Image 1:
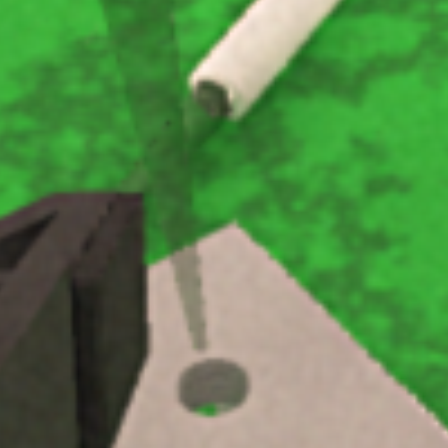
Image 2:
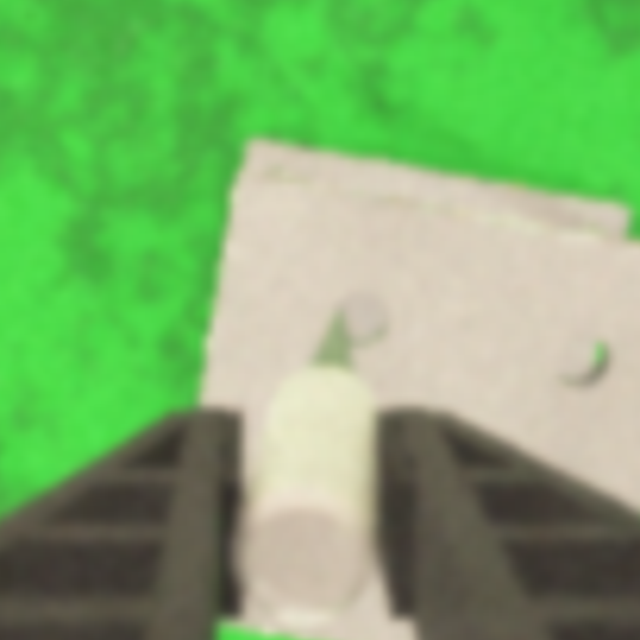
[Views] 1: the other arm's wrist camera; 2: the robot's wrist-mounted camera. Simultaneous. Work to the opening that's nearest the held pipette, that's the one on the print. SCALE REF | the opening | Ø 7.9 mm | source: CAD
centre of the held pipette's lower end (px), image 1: (200, 346)
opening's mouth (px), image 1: (212, 386)
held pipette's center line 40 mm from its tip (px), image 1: (143, 36)
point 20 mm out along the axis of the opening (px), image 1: (195, 251)
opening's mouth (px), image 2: (361, 319)
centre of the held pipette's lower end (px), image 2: (340, 314)
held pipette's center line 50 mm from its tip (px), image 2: (326, 405)
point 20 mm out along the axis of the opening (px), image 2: (368, 351)
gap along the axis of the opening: 3.0 mm
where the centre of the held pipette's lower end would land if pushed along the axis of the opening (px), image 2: (339, 310)
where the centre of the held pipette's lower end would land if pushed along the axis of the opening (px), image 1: (203, 366)
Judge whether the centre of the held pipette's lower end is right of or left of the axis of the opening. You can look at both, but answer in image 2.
left
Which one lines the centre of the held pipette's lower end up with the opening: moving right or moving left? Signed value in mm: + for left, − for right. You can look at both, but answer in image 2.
-2.8
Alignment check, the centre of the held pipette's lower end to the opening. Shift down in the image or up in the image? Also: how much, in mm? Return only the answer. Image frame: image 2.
down, 1.3 mm
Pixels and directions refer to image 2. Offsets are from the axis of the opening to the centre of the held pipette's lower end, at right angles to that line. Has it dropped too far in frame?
No
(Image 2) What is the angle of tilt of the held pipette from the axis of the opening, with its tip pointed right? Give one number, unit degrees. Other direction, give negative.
3
